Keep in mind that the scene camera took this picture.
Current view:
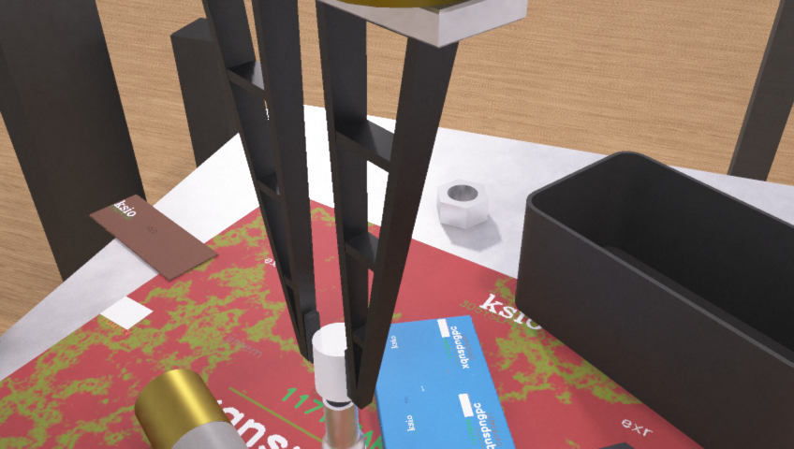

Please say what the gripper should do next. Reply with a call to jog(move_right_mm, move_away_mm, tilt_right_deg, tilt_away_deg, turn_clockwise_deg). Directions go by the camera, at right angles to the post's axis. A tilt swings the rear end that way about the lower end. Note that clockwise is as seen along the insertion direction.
jog(-1.1, 1.8, -1, -7, 0)
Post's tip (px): [339, 396]
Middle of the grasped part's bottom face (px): [342, 384]
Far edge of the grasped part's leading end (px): [340, 367]
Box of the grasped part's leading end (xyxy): [315, 367, 368, 402]
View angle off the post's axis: 41°
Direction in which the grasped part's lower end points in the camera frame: [-0.01, 0.88, 0.47]
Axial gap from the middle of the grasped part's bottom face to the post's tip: 7.2 mm
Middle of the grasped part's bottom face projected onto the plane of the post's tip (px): [343, 400]
